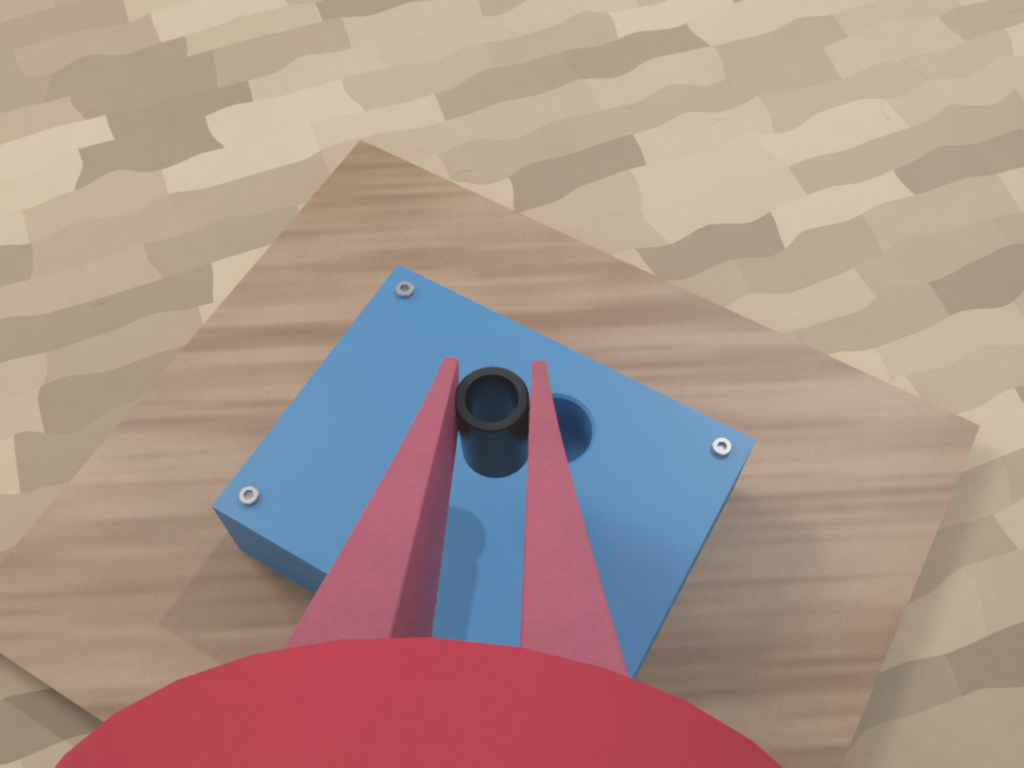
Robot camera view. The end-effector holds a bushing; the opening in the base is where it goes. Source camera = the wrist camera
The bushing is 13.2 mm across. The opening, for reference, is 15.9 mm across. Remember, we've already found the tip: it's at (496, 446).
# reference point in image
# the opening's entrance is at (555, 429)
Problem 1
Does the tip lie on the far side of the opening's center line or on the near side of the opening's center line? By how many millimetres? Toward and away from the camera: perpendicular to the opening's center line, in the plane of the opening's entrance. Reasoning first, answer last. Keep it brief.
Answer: Tip at (496, 446), opening at (555, 429)
Gap along the axis ≈ 17.5 mm
Pushed straight in, it lands at (497, 483)
Its miss has a component of 55.8 px to the near side
Scale that way ≈ 4.36 px/mm
Offset = 55.8 / 4.36 = 12.8 mm
=> near side, 12.8 mm
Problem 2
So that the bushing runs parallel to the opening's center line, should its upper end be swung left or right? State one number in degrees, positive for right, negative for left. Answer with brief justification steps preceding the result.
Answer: Tip at (496, 446)
20 mm back along its center line: (491, 398)
If it were straight, that would be at (494, 397)
The difference has a component of 3.1 px left
At about 5.72 px/mm, that's 3.1 / 5.72 = 0.5 mm
Its upper end leans asin(0.5 / 20) = 1° that way, so its tip points right
=> 1
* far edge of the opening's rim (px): (555, 396)
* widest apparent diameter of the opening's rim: 75 px
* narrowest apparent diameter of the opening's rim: 67 px
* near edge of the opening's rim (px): (554, 463)
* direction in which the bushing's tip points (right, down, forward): [0.03, 0.48, 0.88]
